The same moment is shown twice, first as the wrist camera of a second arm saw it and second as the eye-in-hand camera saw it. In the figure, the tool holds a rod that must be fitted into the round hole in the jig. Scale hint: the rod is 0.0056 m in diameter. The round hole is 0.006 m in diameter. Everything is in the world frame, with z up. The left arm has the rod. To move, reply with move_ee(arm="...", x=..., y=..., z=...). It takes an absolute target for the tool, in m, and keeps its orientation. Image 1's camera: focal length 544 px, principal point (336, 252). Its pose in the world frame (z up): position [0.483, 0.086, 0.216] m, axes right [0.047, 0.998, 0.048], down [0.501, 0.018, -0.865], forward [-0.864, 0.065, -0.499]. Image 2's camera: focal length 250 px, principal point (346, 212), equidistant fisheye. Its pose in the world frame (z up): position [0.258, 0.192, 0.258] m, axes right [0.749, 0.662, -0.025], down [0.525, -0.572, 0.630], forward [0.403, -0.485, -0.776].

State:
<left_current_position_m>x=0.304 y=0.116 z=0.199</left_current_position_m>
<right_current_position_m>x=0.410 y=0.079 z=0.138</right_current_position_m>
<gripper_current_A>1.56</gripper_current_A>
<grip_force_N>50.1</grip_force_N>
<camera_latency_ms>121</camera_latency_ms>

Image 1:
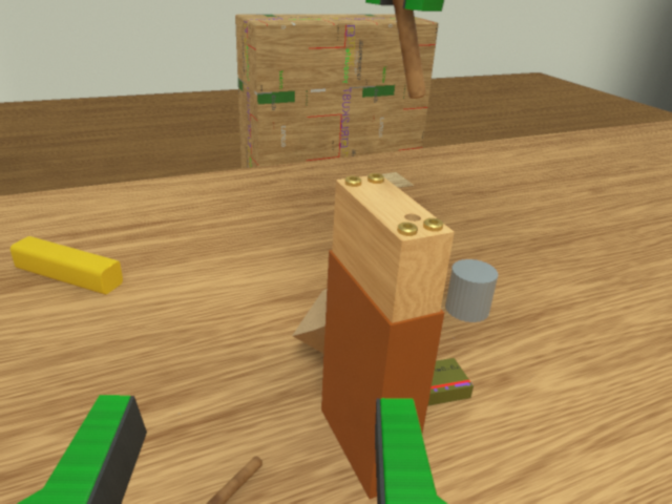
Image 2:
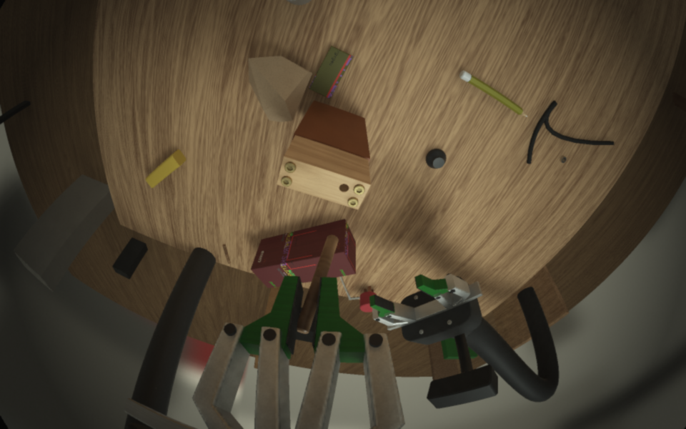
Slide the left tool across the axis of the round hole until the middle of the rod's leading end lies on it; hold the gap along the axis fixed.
move_ee(arm="left", x=0.306, y=0.119, z=0.199)

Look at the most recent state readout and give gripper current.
1.56 A

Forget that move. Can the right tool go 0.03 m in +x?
move_ee(arm="right", x=0.440, y=0.079, z=0.138)
